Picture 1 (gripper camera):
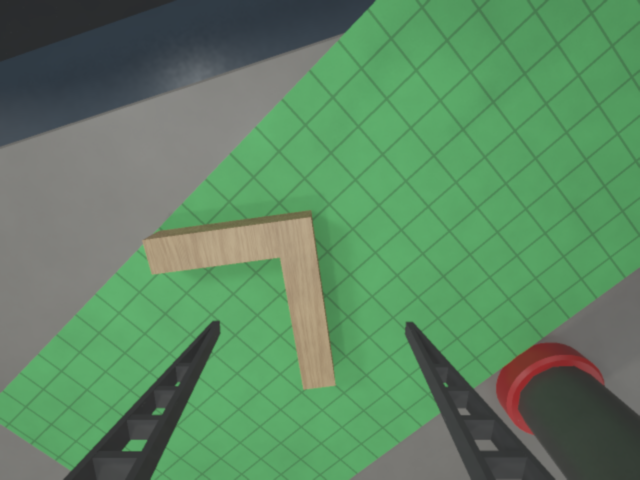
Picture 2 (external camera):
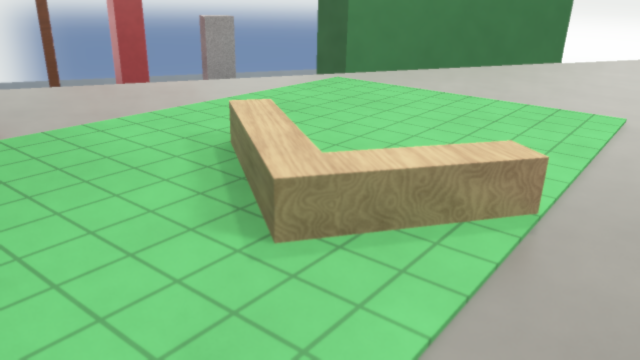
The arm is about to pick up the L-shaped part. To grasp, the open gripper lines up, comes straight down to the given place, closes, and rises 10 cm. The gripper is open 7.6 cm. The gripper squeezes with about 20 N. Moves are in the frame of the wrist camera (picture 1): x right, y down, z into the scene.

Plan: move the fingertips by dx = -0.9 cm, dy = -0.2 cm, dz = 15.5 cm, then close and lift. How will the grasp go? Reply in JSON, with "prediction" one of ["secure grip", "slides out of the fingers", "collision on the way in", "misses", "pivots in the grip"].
{"prediction": "secure grip"}

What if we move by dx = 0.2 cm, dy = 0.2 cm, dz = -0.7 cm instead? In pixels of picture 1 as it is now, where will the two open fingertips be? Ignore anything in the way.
(220, 335) and (415, 336)

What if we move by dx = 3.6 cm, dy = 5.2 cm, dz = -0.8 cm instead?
(307, 466) and (503, 466)

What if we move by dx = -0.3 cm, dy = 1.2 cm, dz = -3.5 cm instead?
(179, 392) and (423, 392)

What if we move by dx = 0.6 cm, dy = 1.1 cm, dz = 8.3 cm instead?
(266, 311) and (382, 311)
